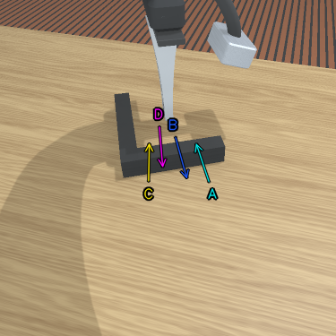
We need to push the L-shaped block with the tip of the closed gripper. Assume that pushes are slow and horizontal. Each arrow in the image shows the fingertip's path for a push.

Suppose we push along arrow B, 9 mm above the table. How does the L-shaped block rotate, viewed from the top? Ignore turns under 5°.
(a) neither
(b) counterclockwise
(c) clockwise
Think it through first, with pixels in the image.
The push goes from (175, 137) to (186, 177).
In the image, it goes mostly down.
The center of mass is at (148, 140).
The push's line passes right of the center of mass.
Pushing down, right of the center of mass, turns it clockwise.
Answer: c
